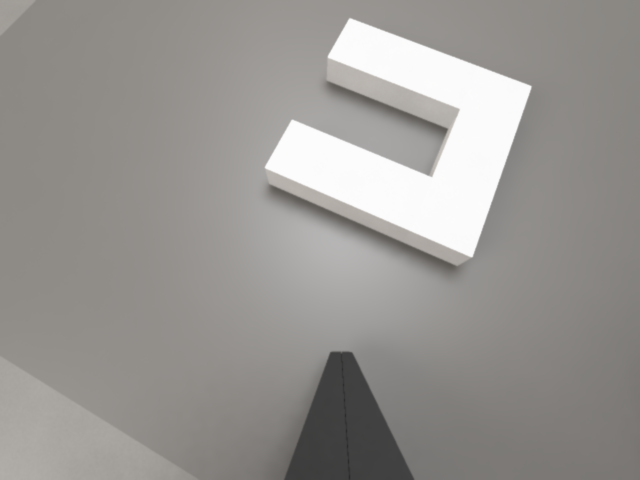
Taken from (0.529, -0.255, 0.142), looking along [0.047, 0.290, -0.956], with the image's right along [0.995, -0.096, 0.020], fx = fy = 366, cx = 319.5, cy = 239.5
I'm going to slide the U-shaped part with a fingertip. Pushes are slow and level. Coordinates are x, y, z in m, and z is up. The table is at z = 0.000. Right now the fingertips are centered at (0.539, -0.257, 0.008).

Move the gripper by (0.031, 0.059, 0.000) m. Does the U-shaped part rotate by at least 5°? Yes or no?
No

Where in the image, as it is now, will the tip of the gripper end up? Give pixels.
(401, 194)
